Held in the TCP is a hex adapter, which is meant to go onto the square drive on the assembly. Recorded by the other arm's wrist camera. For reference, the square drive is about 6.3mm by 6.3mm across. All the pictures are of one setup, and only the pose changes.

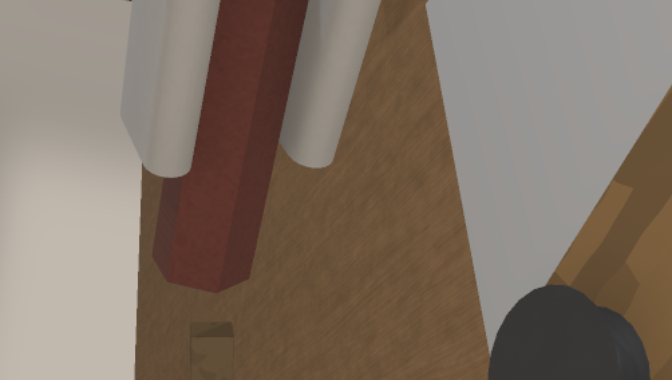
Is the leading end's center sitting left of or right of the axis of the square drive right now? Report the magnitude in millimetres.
Left, 1.9 mm
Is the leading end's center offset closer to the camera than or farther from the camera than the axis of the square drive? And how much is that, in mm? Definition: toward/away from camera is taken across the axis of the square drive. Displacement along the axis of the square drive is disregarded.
Farther, 0.5 mm
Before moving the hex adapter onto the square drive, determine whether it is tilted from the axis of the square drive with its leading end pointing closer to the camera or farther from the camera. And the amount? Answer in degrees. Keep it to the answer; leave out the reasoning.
Farther, 10°
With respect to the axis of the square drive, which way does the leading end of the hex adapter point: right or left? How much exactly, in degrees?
Left, 9°
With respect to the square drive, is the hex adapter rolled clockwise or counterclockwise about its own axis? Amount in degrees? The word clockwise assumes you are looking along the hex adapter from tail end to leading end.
Counterclockwise, 18°
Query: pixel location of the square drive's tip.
[211, 329]

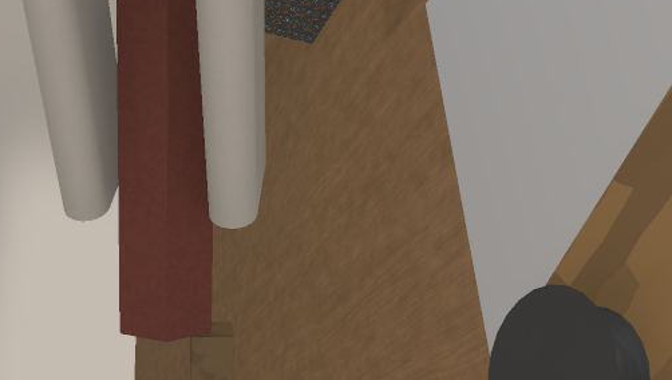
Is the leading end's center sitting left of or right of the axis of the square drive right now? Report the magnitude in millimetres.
Left, 7.0 mm
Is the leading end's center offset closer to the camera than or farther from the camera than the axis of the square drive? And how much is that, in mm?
Closer, 4.7 mm
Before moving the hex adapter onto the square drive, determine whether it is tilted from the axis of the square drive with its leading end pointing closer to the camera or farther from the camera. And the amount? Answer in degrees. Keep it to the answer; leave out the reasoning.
Closer, 3°
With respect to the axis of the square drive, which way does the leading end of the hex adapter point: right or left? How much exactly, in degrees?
0°
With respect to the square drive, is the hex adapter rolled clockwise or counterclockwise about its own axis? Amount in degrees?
Counterclockwise, 3°
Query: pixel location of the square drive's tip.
[211, 329]

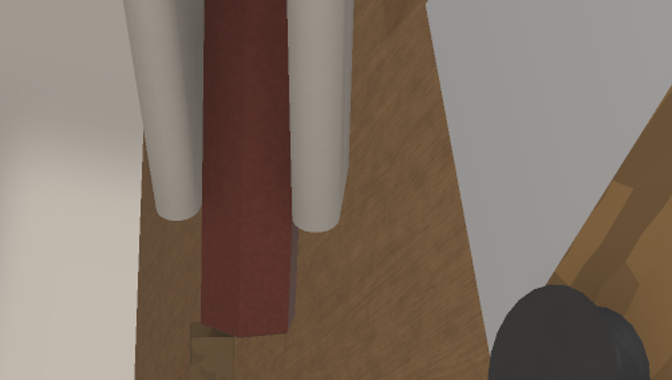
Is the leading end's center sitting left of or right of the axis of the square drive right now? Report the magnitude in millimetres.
Right, 5.4 mm
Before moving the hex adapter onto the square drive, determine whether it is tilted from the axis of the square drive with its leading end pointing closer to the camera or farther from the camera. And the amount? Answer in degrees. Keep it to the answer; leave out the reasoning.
0°
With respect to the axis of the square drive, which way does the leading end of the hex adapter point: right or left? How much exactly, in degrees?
0°
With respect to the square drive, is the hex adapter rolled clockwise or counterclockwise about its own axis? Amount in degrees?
Clockwise, 16°
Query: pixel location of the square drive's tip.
[211, 329]

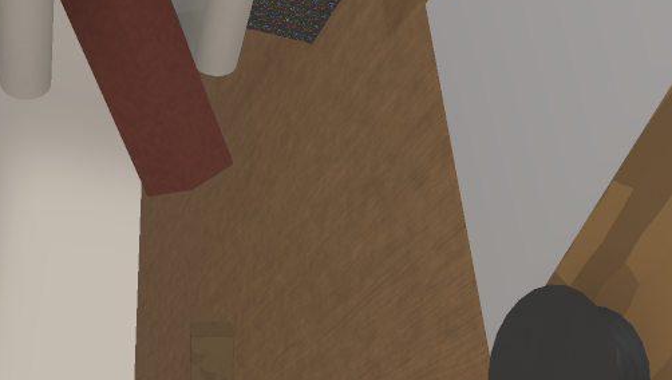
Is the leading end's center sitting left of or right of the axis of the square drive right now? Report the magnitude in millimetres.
Left, 3.5 mm
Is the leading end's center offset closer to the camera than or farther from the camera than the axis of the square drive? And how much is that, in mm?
Farther, 0.4 mm
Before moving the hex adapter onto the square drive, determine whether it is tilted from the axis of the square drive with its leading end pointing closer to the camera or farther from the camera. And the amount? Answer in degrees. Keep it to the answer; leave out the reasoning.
Farther, 11°
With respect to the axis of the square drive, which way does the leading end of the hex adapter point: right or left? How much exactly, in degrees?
Right, 21°
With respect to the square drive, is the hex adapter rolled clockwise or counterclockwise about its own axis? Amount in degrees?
0°
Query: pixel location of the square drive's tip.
[211, 329]

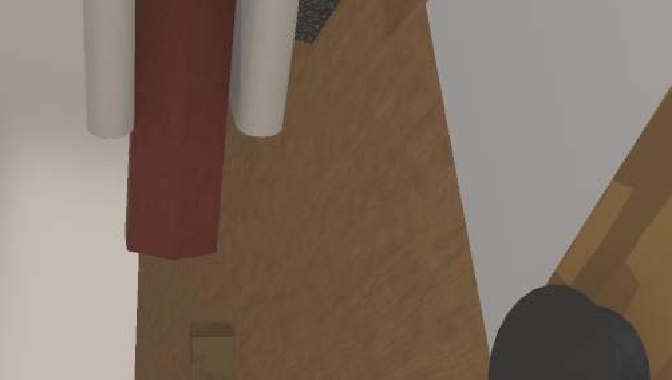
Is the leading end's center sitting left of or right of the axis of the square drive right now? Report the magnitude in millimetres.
Left, 6.3 mm
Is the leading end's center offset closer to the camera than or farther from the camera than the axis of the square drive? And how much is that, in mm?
Farther, 0.2 mm
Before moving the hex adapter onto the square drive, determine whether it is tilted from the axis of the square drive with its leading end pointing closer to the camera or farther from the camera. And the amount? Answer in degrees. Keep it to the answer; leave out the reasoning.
Farther, 1°
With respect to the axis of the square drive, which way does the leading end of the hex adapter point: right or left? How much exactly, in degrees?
Left, 3°
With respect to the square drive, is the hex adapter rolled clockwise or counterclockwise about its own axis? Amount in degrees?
Counterclockwise, 5°
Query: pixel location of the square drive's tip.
[211, 329]

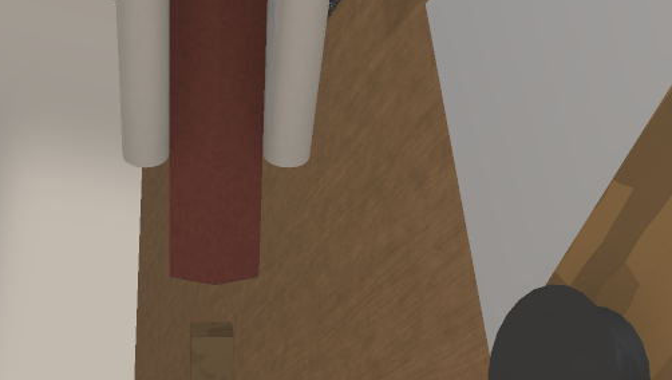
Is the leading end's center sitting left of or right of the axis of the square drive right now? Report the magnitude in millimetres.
0.0 mm
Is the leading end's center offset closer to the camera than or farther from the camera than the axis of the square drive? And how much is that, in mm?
0.0 mm
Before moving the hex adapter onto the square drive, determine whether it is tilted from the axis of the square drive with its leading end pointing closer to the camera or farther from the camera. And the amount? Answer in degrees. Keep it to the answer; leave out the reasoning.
0°
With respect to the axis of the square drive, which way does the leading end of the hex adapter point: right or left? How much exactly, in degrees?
0°
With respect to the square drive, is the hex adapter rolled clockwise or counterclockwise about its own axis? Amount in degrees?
0°
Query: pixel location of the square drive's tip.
[211, 329]

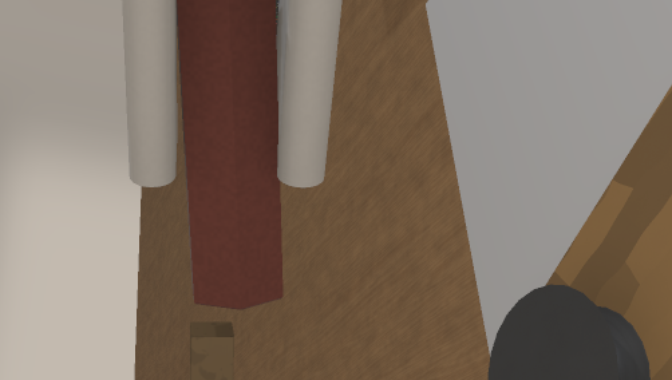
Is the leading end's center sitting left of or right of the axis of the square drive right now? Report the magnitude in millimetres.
Right, 3.5 mm
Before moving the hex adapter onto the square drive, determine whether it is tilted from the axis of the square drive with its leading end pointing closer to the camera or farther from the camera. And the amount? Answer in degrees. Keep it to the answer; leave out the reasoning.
Farther, 1°
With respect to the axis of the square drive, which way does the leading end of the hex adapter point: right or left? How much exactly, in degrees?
Right, 4°
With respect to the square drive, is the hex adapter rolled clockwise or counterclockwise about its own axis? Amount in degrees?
Counterclockwise, 1°
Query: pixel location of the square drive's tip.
[211, 329]

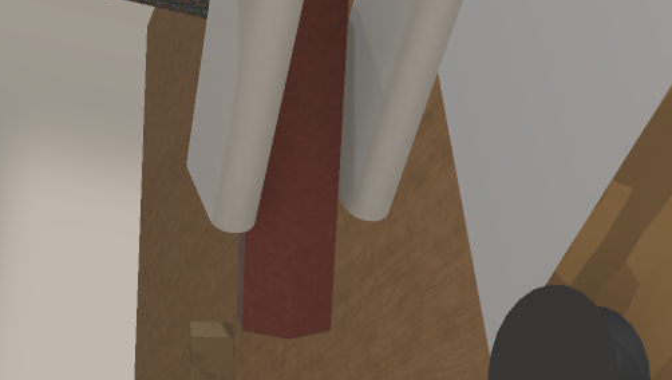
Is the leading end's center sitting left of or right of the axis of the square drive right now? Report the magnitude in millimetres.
Right, 10.4 mm
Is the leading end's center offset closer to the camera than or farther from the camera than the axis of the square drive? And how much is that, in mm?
Closer, 0.1 mm
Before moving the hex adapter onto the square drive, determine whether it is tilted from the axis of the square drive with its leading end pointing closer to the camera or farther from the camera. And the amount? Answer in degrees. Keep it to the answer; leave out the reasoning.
Closer, 4°
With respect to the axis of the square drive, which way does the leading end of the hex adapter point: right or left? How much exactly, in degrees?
0°
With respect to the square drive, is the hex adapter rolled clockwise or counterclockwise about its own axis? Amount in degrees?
Counterclockwise, 2°
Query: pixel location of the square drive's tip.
[211, 329]
